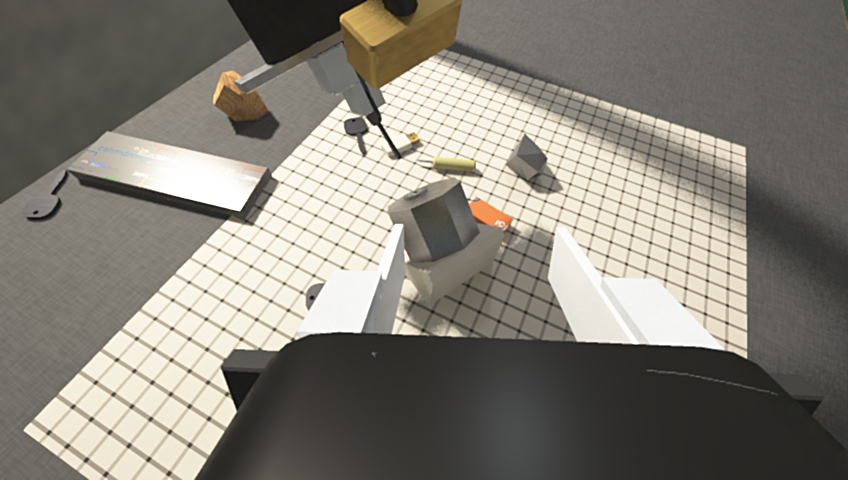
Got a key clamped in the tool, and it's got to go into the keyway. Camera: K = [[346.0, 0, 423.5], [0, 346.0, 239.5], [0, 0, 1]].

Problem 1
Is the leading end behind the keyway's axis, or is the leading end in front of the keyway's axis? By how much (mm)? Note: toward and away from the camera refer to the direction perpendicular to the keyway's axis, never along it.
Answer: Hard to tell from this view: probably between 6.0 mm in front and 11.0 mm behind. A closer look or another angle would help.

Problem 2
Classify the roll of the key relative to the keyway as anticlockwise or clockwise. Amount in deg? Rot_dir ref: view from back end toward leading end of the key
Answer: Unclear from this view: probably between 49° clockwise and 5° anticlockwise. I'd look again from closer, or from another side.

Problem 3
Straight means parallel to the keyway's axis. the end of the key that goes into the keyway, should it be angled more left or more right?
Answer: left

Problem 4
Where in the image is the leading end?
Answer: (400, 159)

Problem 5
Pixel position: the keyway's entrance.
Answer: (415, 192)

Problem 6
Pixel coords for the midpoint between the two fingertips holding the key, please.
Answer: (368, 108)

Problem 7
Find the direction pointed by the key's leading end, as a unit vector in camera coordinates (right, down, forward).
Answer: [0.52, 0.80, 0.31]

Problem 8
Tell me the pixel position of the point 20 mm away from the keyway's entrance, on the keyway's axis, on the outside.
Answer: (404, 168)

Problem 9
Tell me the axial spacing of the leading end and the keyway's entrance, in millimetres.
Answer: 27.1

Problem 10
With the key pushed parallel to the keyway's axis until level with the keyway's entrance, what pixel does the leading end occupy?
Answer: (414, 192)
